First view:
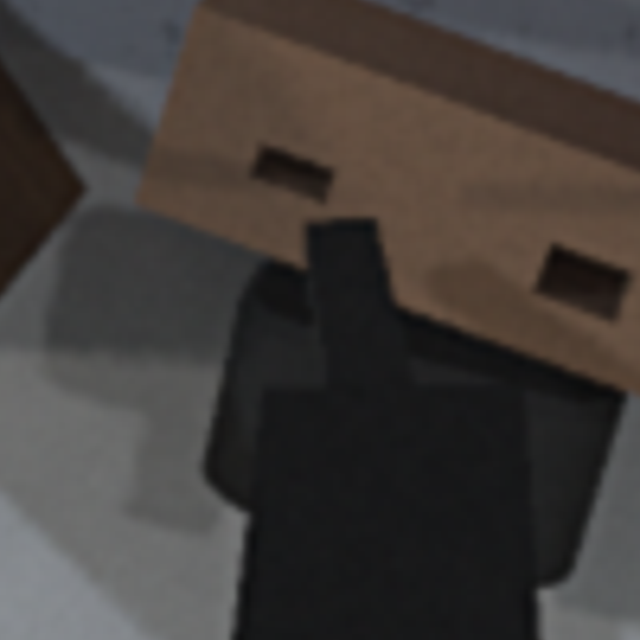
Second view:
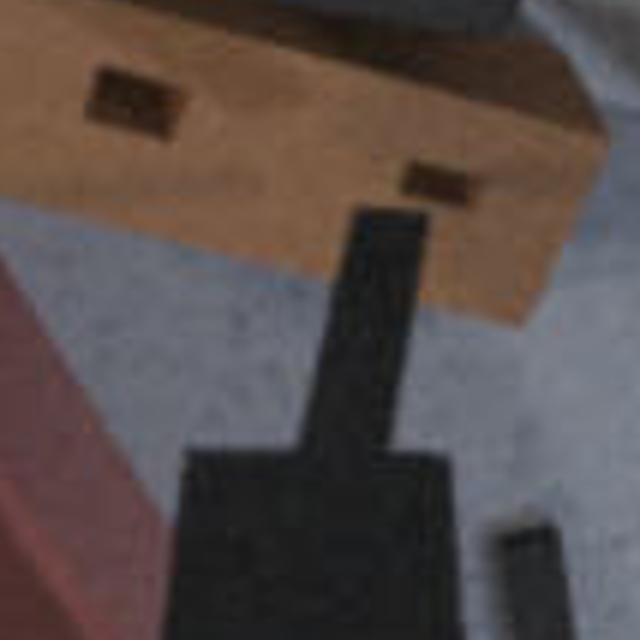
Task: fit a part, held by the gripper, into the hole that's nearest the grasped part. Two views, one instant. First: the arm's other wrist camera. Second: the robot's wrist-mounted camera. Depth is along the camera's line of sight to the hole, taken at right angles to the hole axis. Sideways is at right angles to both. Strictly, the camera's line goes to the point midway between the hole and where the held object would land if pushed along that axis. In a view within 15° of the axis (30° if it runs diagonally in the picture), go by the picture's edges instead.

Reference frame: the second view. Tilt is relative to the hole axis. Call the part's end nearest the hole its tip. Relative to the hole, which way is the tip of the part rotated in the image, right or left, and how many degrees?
Right, 14 degrees
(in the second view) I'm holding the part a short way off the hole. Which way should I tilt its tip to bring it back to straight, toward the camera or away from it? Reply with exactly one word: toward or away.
toward
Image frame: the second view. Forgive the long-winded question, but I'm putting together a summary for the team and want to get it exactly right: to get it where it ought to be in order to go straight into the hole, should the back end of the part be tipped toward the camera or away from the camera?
Away
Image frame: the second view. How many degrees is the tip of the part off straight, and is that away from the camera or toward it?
6°, away from the camera
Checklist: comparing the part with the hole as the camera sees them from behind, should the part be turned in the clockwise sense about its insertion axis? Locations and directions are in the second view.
Yes
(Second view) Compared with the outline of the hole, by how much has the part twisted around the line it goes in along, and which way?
Anticlockwise, 19°.
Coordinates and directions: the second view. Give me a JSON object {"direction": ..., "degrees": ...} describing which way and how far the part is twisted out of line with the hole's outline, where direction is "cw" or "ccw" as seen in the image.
{"direction": "ccw", "degrees": 19}
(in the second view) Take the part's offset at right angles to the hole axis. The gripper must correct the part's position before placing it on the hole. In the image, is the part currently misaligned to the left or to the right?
To the left
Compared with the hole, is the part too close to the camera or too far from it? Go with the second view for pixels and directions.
Too close
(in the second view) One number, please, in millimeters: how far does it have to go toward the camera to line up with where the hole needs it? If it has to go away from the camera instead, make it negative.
-4 mm
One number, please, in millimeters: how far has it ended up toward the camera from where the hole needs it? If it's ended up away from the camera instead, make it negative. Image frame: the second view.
+4 mm
